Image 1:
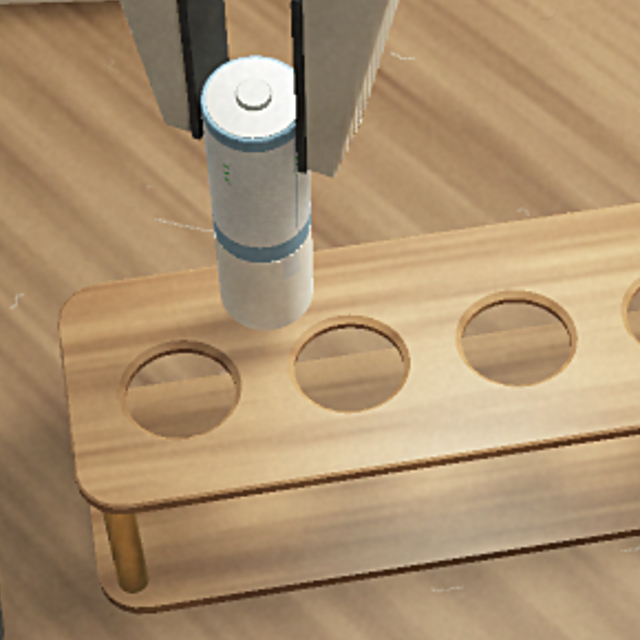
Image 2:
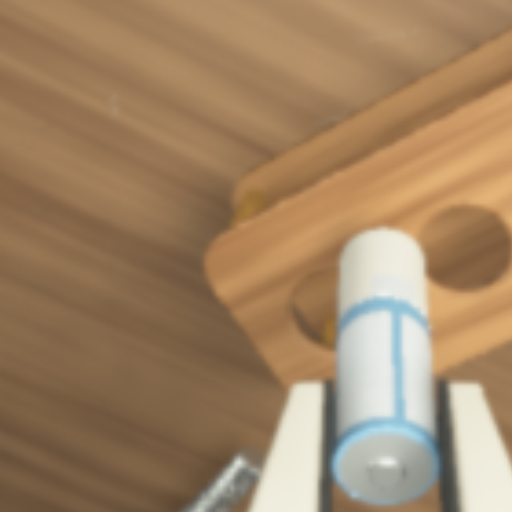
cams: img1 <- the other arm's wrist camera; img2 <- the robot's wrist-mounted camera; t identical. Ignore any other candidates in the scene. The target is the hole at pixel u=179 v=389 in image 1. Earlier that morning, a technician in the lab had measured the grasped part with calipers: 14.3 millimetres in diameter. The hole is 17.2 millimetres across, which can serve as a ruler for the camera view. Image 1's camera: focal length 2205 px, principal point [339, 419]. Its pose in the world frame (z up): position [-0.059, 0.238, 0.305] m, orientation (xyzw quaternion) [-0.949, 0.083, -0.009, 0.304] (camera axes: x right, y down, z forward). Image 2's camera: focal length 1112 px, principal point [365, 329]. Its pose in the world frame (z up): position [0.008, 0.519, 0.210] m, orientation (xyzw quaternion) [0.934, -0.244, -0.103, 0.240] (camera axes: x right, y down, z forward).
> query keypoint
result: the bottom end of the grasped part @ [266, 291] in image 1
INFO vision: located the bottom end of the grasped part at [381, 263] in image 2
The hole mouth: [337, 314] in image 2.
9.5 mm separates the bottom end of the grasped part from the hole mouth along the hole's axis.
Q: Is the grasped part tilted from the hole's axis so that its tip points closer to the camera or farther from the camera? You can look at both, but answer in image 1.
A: Farther

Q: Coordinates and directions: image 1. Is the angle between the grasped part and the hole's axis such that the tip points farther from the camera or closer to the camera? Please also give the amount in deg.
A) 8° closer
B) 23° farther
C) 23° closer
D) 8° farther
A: D

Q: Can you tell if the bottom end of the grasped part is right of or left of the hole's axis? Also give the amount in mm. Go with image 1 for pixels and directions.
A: Right, 15.1 mm

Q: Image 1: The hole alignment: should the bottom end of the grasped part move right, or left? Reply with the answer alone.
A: Left

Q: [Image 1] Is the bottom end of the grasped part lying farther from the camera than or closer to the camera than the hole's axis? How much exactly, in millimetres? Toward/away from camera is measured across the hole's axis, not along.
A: Farther, 9.5 mm

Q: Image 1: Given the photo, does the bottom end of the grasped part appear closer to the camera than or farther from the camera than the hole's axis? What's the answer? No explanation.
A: Farther
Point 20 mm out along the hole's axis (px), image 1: [167, 309]
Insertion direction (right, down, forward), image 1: [0.03, 0.58, 0.81]
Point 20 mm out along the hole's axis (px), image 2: [325, 372]
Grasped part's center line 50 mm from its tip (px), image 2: [386, 468]
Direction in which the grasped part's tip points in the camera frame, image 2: [0.00, -0.59, 0.80]
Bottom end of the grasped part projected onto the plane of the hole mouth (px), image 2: [385, 239]
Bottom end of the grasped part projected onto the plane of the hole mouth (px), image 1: [270, 329]
